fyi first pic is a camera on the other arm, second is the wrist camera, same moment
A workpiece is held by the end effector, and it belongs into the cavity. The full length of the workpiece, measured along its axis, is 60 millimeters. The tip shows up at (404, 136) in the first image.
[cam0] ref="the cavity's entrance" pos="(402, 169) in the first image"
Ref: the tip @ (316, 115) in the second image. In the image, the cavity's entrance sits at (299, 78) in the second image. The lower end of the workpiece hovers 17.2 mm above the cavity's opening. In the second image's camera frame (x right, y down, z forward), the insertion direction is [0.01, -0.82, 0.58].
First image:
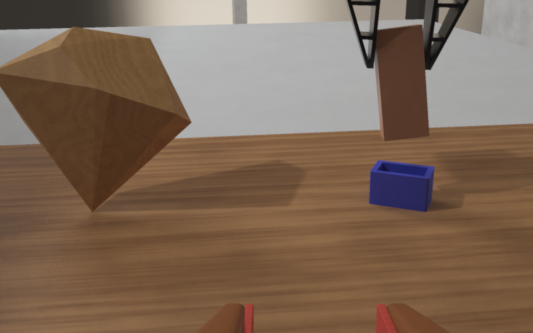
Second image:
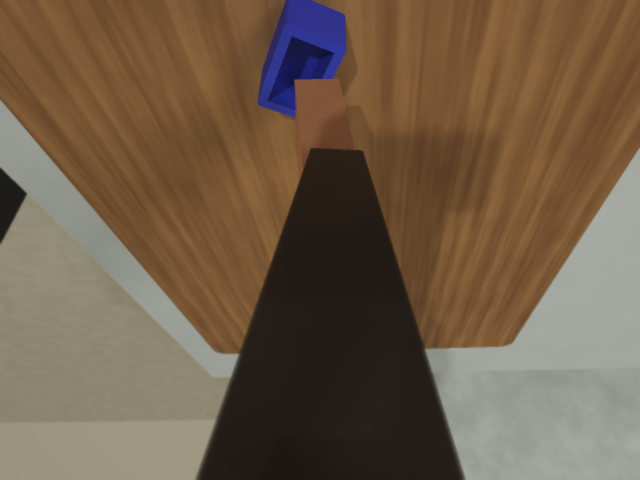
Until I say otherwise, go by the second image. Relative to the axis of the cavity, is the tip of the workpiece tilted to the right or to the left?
Left
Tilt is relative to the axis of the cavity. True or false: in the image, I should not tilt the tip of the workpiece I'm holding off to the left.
True
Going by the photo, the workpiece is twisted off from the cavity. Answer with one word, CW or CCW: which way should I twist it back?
CW
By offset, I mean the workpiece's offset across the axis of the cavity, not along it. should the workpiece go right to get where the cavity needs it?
no
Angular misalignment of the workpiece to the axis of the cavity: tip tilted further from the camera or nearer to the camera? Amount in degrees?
7 degrees further
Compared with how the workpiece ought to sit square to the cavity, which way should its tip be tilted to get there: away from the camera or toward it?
Toward it
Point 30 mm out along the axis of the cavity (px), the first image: (406, 117)
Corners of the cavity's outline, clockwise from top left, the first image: (382, 162), (428, 167), (424, 176), (376, 170)
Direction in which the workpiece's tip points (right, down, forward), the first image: [0.13, 0.96, 0.24]
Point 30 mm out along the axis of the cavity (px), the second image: (294, 140)
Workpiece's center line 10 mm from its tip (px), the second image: (318, 134)
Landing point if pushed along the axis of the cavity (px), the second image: (317, 81)
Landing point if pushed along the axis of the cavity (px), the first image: (402, 165)
